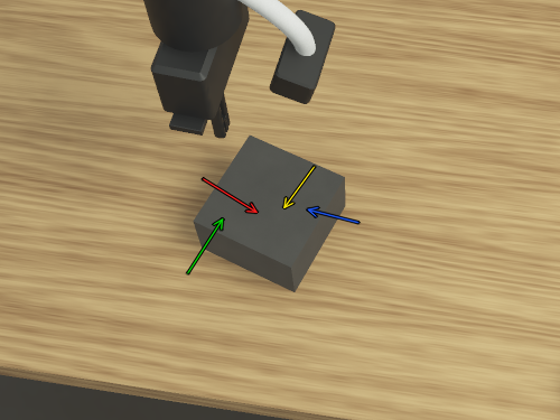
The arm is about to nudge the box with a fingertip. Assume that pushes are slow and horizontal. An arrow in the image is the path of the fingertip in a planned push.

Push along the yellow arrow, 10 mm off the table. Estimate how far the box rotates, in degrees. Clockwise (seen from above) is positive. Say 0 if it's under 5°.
0
